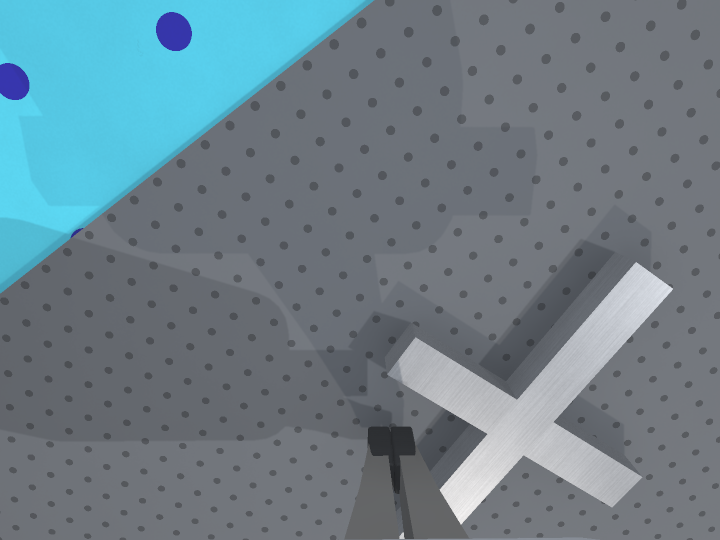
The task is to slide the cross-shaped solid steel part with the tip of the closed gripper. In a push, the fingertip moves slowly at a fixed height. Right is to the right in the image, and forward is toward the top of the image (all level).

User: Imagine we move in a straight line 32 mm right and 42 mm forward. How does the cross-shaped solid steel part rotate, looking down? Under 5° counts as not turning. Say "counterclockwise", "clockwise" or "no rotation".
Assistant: clockwise

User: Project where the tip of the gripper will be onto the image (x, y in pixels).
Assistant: (486, 334)
